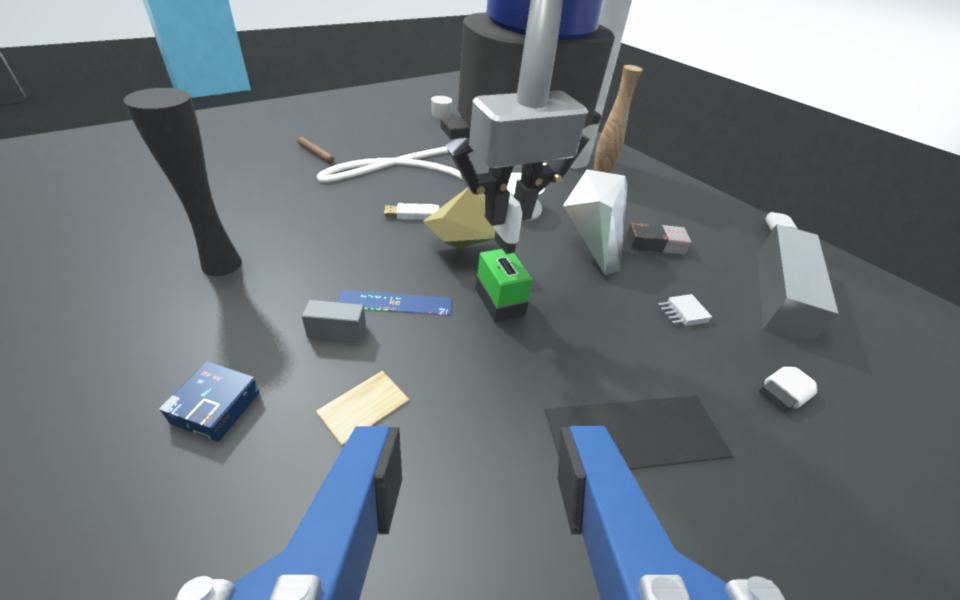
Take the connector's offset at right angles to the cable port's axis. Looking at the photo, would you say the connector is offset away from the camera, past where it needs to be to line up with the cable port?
Yes

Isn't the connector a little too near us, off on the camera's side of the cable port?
No

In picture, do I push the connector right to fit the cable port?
Yes
